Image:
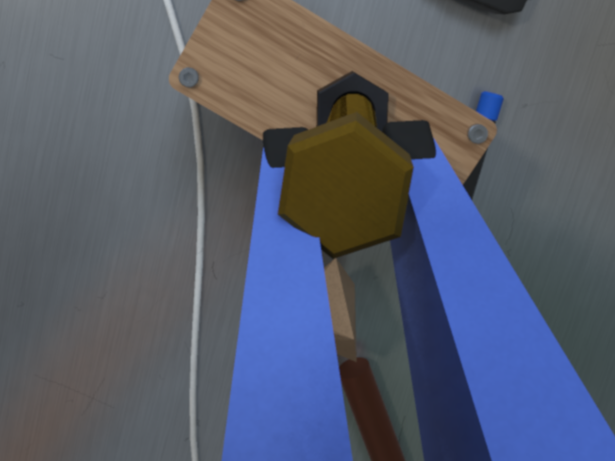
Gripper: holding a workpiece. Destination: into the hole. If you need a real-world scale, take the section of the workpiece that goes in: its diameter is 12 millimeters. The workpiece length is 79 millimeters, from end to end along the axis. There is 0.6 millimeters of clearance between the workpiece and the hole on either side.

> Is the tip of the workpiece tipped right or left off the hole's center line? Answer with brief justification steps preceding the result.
Tip at x=353, y=115
50 mm back along its center line: x=348, y=153
If it were straight, that would be at x=387, y=160
The difference has a component of 38.4 px left
At about 5.22 px/mm, that's 38.4 / 5.22 = 7.4 mm
Its back end leans asin(7.4 / 50) = 9° that way, so its tip points right
Answer: Right
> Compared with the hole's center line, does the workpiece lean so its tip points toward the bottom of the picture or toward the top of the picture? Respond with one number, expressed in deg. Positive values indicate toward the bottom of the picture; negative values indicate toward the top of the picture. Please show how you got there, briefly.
Tip at x=353, y=115
50 mm back along its center line: x=348, y=153
If it were straight, that would be at x=387, y=160
The difference has a component of 5.9 px toward the top of the picture
At about 5.09 px/mm, that's 5.9 / 5.09 = 1.2 mm
Its back end leans asin(1.2 / 50) = 1° that way, so its tip points toward the bottom of the picture
Answer: 1
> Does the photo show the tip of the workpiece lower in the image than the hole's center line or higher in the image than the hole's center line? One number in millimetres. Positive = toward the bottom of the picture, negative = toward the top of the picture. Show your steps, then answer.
Tip at x=353, y=115, hole at x=353, y=113
Gap along the axis ≈ 16.4 mm
Pushed straight in, it lands at x=345, y=106
Its miss has a component of 6.9 px toward the top of the picture
Scale that way ≈ 3.34 px/mm
Offset = 6.9 / 3.34 = 2.1 mm
Answer: -2.1
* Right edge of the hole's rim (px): x=375, y=113
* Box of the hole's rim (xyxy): [330, 91, 375, 134]
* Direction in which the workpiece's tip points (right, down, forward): [0.14, -0.16, 0.98]
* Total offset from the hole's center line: 3.0 mm
